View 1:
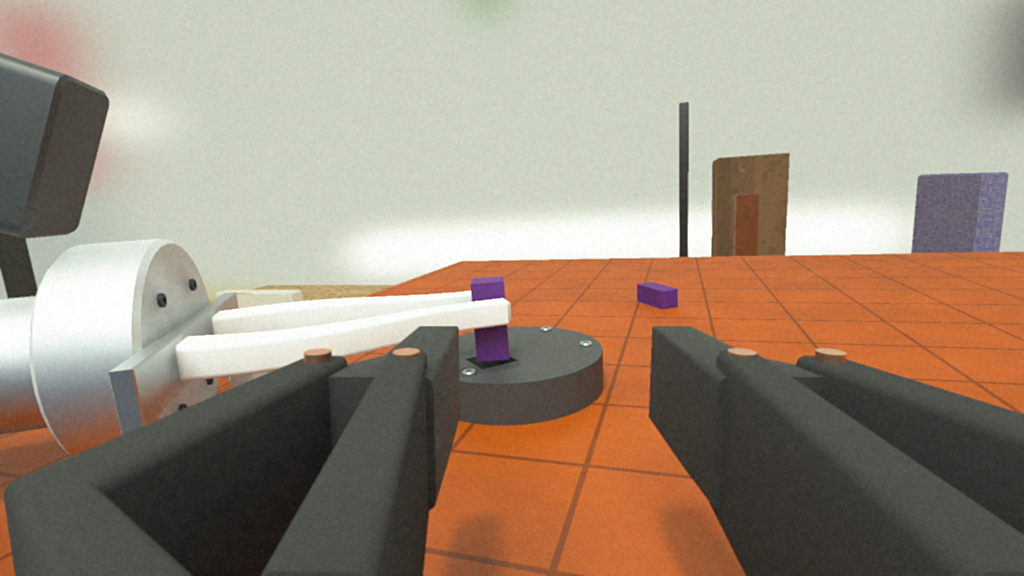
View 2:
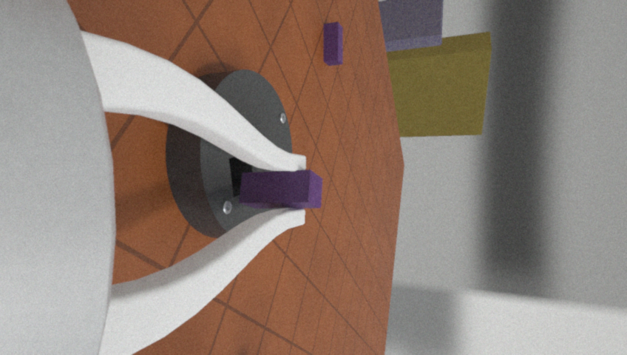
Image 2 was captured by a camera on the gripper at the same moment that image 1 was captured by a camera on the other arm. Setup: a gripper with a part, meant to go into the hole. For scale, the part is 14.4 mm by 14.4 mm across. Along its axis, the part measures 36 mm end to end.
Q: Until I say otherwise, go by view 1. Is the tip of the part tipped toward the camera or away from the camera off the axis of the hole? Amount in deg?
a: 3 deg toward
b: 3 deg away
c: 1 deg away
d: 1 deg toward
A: a

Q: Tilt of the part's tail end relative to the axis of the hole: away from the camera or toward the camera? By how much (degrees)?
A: away, 3 deg

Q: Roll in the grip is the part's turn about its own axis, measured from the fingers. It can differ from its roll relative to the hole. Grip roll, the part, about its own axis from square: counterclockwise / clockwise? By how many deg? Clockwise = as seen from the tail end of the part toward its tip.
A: clockwise, 14 deg

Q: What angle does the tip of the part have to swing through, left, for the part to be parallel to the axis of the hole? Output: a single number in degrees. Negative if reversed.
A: 0

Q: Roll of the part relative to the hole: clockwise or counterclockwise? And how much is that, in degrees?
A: clockwise, 27 deg

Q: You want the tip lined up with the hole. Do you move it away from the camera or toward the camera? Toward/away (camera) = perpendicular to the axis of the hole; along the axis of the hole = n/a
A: away

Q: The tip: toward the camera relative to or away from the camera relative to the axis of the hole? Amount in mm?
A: toward, 8.2 mm
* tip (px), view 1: [493, 357]
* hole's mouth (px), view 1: [491, 359]
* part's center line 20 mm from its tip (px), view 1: [489, 314]
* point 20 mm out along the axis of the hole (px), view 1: [488, 318]
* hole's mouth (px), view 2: [242, 174]
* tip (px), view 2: [247, 191]
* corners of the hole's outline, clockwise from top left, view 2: [228, 158], [250, 152], [254, 187], [233, 197]
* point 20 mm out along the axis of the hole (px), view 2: [278, 174]
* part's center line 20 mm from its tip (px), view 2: [284, 190]
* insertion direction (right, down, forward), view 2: [-0.93, -0.01, 0.37]
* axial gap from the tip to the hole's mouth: 3.7 mm
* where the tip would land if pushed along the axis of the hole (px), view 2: [241, 190]
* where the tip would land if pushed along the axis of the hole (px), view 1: [493, 365]

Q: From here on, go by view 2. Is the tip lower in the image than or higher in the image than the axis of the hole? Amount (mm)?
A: lower, 8.2 mm
